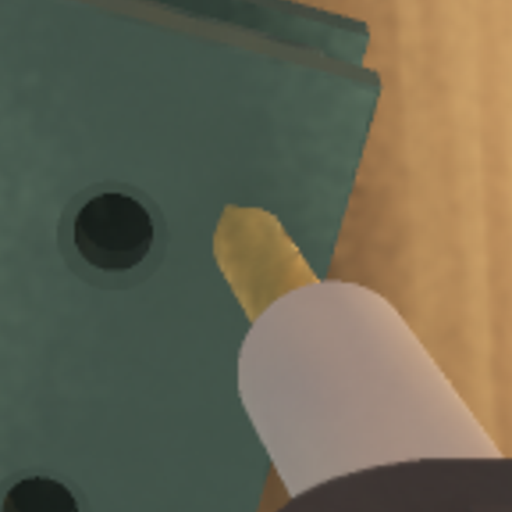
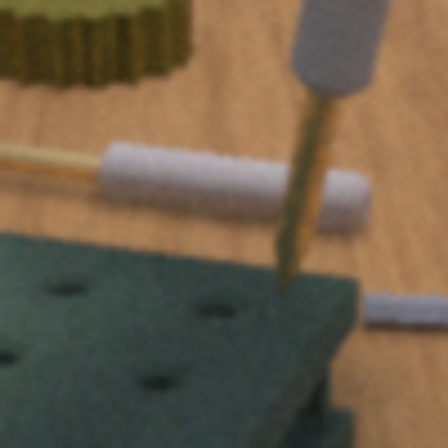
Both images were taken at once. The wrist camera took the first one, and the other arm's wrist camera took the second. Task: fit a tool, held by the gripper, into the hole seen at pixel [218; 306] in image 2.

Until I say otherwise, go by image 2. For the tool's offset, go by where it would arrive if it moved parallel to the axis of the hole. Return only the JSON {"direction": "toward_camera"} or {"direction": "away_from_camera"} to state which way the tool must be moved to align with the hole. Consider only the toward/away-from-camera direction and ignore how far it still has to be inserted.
{"direction": "toward_camera"}
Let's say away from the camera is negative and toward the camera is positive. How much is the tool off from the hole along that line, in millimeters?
-2 mm
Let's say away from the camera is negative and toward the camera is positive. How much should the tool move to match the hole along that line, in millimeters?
+2 mm
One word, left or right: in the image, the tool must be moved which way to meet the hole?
left
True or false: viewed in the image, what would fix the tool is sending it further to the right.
False
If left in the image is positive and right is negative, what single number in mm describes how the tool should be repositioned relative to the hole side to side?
+9 mm
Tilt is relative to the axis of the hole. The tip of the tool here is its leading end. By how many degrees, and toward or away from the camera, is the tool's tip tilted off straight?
4 degrees, away from the camera.
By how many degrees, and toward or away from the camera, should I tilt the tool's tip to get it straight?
4 degrees, toward the camera.
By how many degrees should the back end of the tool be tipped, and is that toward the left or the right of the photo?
11°, toward the left.
